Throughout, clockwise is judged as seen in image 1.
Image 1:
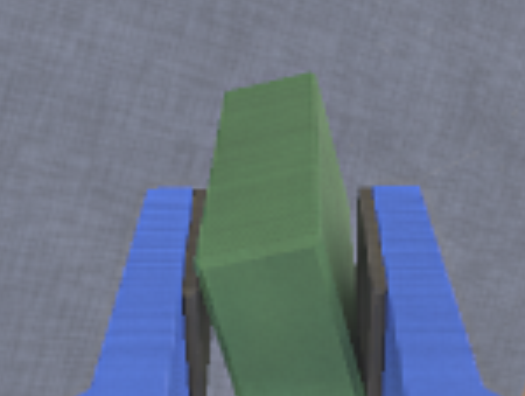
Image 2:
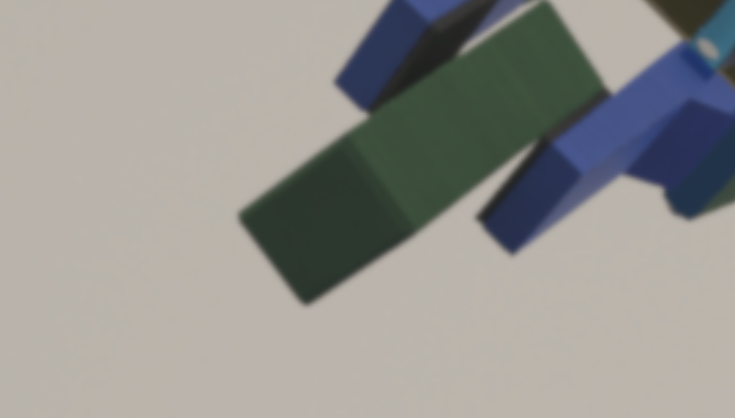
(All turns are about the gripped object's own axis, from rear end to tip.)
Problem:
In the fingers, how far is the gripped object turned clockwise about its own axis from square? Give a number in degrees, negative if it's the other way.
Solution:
-13.4
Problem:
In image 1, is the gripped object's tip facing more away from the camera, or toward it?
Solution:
Away
